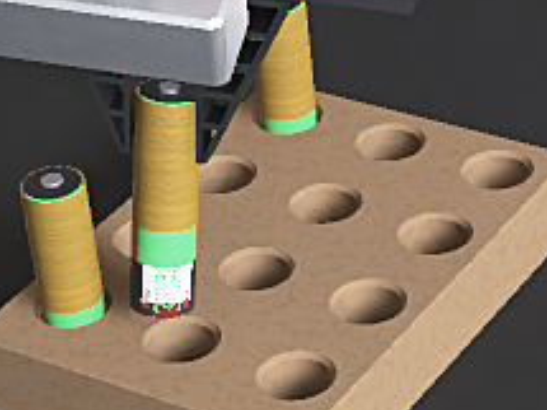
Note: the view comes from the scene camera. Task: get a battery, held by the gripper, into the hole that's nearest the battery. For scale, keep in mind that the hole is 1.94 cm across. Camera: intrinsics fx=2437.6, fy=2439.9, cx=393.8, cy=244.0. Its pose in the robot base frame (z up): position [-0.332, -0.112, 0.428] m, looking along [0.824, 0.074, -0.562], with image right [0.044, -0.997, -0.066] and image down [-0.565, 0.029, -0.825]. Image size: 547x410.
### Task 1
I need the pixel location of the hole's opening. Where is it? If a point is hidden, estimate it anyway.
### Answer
(181, 339)
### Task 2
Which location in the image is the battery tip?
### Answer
(161, 304)
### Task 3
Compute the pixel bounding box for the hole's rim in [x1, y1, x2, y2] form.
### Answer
[147, 318, 216, 360]
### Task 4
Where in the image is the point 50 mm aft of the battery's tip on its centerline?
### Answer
(167, 141)
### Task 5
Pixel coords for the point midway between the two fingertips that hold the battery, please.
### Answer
(167, 151)
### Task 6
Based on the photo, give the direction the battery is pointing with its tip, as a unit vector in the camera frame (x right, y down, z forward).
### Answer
[-0.07, 0.90, 0.44]
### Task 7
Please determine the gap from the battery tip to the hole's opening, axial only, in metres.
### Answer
0.007 m
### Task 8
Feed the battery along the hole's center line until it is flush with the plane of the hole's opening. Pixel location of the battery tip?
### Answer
(164, 323)
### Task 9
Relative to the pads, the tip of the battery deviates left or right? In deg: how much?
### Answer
0.0 degrees
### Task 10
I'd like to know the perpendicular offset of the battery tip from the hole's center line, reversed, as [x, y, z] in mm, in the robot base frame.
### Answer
[-7.7, -5.8, 0.0]
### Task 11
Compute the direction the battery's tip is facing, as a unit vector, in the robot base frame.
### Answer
[-0.15, 0.13, -0.98]
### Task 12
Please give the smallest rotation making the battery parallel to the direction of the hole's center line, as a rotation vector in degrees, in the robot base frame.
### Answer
[-8, -9, 0]
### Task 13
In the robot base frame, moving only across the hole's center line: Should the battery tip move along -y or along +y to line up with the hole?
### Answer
-y
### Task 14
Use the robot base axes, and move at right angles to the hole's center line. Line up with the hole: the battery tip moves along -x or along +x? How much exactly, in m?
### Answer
-x, 0.008 m
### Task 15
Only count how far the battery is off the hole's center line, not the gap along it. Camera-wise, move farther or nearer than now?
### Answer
Nearer
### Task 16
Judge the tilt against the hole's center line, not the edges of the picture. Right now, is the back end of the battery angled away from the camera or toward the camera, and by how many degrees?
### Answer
Away from the camera, 7.0 degrees
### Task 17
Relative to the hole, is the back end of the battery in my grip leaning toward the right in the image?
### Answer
Yes
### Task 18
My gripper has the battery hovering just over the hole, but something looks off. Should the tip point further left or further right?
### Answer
Further right.
